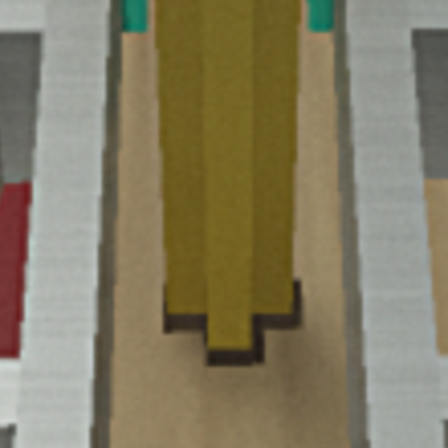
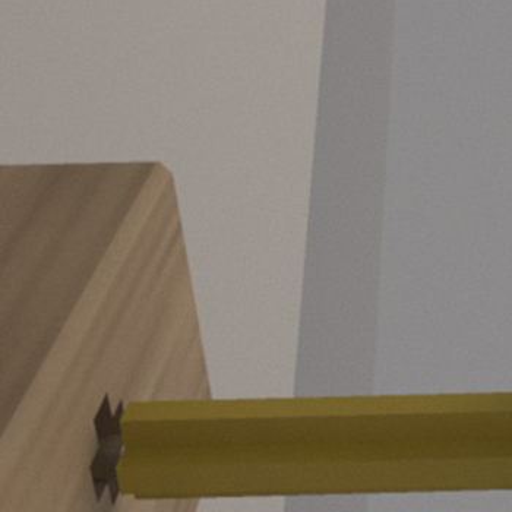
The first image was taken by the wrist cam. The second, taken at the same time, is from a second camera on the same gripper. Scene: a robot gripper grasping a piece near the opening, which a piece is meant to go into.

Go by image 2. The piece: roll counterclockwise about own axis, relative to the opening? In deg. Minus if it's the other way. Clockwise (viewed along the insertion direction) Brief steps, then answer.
Across its tip, its midline runs from (124, 411) to (139, 489)
Matched to the opening, that would run from (123, 412) to (139, 488)
So it's rolled about 2° clockwise
So: -2
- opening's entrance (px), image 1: (232, 306)
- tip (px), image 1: (229, 295)
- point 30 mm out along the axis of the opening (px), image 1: (232, 59)
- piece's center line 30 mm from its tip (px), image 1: (227, 44)
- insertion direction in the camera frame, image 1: [-0.01, 0.68, 0.74]
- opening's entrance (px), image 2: (109, 449)
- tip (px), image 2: (132, 451)
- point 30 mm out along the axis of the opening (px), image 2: (409, 441)
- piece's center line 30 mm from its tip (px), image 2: (433, 443)
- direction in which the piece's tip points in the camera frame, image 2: [-1.00, 0.02, -0.02]
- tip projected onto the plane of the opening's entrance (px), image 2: (107, 451)
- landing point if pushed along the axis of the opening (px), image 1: (229, 313)
